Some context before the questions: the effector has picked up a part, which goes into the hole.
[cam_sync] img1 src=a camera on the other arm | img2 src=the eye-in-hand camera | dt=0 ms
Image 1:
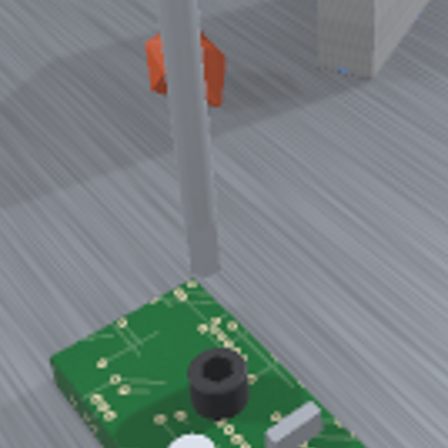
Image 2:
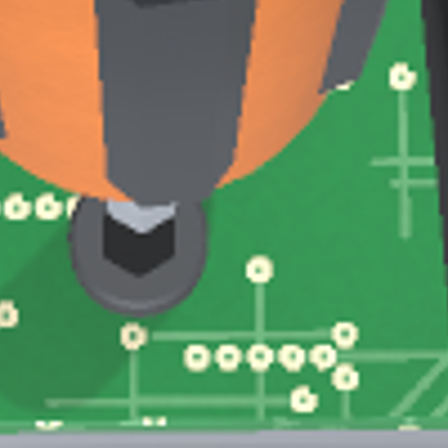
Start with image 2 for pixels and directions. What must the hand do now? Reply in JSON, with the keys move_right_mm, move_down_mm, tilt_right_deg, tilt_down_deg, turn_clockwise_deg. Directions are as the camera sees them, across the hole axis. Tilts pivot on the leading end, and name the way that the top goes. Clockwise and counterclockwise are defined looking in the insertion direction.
{"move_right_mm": -0.3, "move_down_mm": 0.1, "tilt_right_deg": 0, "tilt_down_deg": 0, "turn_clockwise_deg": 0}
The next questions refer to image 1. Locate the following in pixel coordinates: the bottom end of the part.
(205,267)
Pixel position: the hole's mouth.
(217,368)
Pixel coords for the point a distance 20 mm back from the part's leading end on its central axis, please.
(193,159)
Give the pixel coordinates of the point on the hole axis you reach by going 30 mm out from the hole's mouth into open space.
(202,227)
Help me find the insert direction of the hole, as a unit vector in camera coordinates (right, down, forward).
[0.00, 0.81, 0.58]
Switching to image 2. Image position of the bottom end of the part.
(142,195)
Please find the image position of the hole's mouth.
(138,235)
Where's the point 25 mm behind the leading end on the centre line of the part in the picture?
(141,142)
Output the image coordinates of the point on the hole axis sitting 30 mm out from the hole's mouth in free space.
(137,181)
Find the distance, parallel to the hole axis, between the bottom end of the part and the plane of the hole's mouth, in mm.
22.0 mm
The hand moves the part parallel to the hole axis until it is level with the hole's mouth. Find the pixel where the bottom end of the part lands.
(142,234)
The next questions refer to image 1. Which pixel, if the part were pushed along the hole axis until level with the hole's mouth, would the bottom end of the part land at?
(215,368)
